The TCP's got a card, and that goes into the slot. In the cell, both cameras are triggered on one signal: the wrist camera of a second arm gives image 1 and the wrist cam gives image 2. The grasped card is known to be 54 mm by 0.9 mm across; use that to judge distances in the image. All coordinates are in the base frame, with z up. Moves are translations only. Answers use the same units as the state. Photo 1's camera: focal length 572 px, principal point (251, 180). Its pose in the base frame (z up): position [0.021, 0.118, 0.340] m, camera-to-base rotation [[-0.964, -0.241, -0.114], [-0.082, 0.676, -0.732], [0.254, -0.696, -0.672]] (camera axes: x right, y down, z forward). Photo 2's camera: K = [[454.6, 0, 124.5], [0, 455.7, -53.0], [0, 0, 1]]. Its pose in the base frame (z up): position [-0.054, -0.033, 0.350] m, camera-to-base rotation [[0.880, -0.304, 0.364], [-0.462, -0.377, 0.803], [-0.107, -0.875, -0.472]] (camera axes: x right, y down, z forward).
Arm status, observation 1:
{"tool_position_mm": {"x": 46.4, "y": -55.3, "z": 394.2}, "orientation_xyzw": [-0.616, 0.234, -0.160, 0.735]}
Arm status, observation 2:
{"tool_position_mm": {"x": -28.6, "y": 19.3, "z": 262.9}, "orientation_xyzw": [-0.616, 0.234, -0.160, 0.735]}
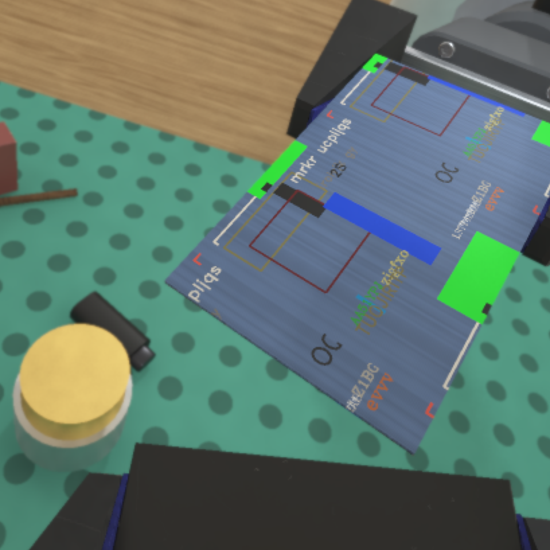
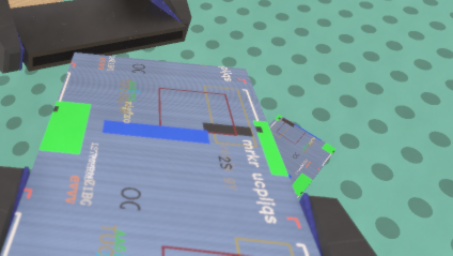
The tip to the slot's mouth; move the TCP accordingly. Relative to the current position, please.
{"x": -8.3, "y": 16.2, "z": -1.6}

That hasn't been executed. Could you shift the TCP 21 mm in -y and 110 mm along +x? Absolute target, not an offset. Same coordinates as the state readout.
{"x": 81.4, "y": -1.7, "z": 262.9}
